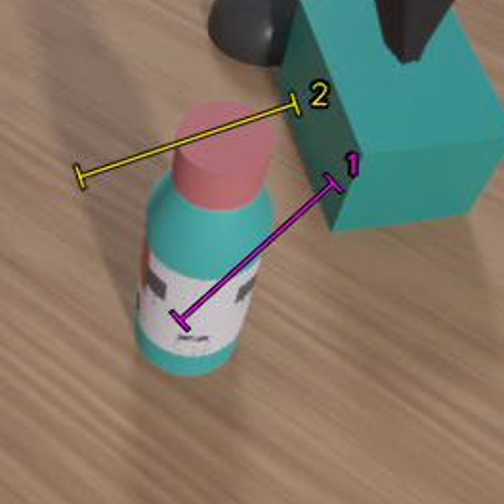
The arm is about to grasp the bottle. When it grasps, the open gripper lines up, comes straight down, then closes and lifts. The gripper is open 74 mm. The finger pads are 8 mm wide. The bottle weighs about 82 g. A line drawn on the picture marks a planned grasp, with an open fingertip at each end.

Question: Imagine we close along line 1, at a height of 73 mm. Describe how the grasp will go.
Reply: It slips out as the fingers close.
